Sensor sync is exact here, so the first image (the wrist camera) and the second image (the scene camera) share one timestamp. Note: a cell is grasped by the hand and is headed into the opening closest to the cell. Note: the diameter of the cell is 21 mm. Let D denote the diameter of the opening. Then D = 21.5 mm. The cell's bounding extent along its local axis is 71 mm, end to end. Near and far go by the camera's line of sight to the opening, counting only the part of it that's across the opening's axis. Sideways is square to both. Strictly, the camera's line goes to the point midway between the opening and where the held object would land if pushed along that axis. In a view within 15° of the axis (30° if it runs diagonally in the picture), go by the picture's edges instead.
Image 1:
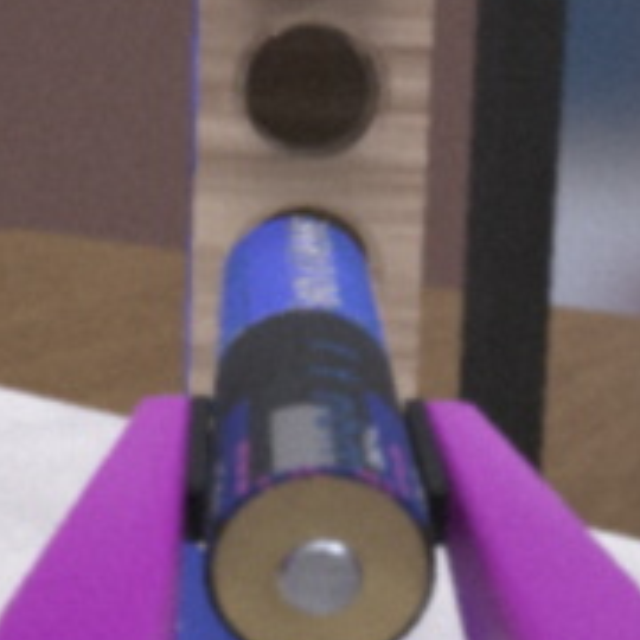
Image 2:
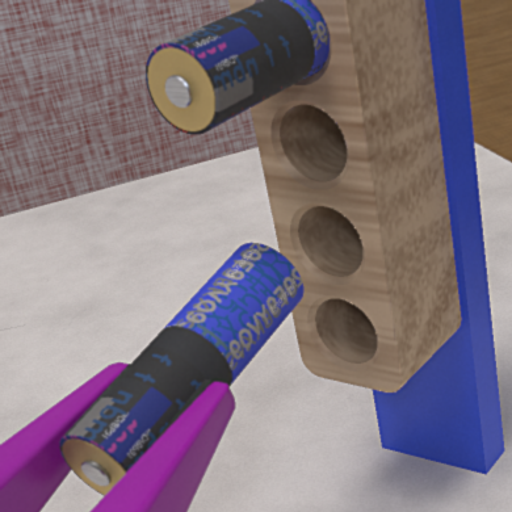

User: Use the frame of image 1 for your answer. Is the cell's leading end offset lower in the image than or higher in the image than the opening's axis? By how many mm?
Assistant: Higher, 2 mm
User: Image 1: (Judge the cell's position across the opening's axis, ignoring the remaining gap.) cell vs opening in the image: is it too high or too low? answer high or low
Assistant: high
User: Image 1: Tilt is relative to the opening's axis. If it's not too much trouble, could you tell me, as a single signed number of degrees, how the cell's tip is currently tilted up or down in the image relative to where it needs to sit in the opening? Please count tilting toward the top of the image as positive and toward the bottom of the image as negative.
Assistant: +11°
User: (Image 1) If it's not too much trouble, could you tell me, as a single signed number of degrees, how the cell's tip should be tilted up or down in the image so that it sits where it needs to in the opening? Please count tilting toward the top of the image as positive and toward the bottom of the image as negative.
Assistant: -11°
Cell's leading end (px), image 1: [294, 288]
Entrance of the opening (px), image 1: [304, 275]
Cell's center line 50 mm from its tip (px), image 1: [310, 463]
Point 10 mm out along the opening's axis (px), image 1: [306, 286]
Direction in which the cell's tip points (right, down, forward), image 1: [0.00, -0.29, 0.96]
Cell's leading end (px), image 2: [269, 274]
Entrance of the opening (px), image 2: [326, 244]
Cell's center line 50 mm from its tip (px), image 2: [153, 407]
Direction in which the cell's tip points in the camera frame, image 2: [0.44, -0.63, 0.63]
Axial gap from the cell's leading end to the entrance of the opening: 23 mm
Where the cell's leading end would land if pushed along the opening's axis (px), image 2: [319, 237]
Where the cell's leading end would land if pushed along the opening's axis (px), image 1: [292, 262]
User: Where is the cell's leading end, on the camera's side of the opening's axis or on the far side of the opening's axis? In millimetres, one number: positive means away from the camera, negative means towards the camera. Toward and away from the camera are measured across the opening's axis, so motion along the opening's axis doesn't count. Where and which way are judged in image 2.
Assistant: 0
